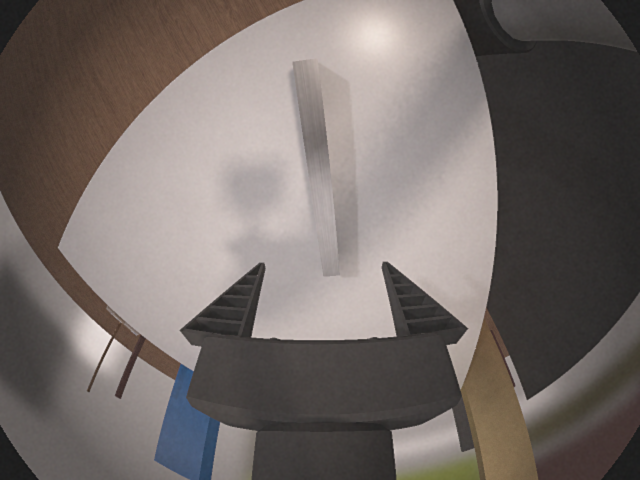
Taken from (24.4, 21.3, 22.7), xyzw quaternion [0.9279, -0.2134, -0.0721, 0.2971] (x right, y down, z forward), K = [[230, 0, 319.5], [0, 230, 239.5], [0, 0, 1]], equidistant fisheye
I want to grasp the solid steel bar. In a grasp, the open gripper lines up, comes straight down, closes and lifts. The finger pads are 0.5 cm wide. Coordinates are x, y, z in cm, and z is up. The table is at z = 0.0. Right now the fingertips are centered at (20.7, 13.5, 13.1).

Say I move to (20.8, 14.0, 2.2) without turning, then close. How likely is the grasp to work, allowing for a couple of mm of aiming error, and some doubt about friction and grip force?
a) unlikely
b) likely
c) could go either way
c
